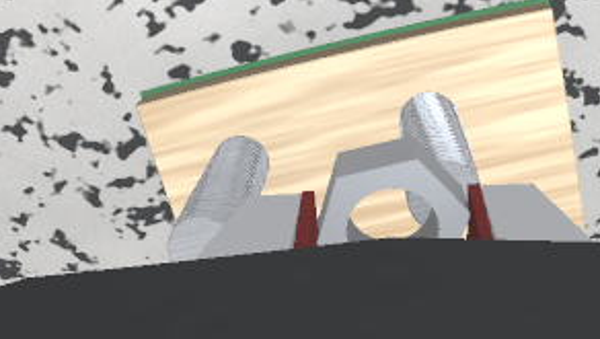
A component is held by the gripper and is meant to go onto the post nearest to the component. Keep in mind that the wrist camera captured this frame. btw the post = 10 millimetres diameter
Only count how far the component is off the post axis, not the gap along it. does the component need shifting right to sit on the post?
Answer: yes
